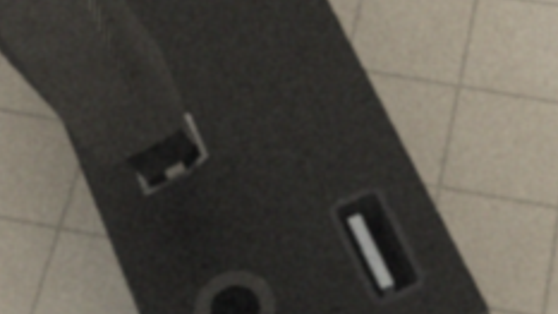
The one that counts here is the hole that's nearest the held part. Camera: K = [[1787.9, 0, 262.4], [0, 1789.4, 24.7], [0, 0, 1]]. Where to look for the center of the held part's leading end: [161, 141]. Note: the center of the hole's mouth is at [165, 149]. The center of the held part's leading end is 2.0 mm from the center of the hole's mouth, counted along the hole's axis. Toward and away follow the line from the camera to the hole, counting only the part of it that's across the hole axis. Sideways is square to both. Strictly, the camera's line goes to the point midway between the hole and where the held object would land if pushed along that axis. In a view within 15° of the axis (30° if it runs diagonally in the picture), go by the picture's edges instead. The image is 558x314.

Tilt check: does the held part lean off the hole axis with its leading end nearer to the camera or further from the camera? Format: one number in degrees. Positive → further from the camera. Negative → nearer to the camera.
0
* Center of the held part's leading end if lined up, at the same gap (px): [162, 141]
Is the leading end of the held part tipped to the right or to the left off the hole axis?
Right
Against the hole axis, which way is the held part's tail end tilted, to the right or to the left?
Left
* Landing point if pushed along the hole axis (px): [165, 149]
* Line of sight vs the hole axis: 30°
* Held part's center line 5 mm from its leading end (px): [148, 125]
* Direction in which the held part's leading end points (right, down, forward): [0.28, 0.45, 0.85]
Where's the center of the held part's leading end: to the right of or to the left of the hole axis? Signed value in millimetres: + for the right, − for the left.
-0.1
